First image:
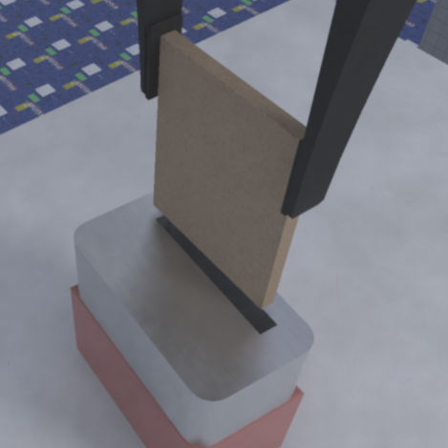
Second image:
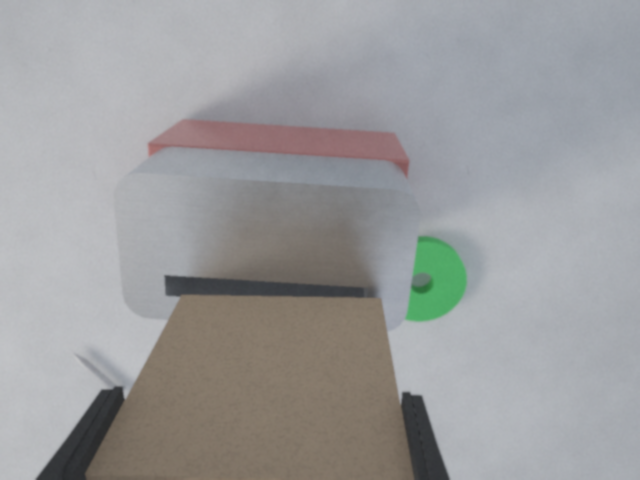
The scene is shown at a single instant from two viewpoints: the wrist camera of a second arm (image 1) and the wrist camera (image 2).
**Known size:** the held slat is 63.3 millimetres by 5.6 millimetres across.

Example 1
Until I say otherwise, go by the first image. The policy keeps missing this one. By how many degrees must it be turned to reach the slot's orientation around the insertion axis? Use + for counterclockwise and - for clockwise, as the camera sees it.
-3°
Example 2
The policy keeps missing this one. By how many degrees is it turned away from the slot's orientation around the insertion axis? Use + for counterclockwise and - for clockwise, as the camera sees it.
3°
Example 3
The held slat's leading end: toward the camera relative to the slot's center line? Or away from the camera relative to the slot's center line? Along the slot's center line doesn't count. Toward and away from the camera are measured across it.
Away
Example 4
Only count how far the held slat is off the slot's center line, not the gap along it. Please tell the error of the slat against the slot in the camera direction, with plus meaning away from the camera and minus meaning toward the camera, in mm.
+5.3 mm
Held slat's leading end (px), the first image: (209, 250)
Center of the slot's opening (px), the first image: (212, 268)
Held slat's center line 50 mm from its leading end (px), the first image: (225, 143)
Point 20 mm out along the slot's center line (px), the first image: (218, 231)
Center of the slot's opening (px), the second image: (266, 291)
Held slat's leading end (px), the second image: (281, 303)
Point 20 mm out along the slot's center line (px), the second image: (258, 325)
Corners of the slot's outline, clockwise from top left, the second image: (164, 274), (368, 287), (365, 308), (165, 296)
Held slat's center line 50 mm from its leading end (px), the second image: (262, 411)
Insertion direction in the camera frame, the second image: [0.02, -0.39, 0.92]
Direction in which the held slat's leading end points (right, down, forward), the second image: [0.02, -0.39, 0.92]
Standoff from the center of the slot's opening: 3.6 mm
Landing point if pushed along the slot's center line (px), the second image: (282, 298)
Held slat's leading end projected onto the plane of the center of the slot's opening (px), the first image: (208, 257)
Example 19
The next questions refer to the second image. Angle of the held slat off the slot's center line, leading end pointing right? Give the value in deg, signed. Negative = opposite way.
0
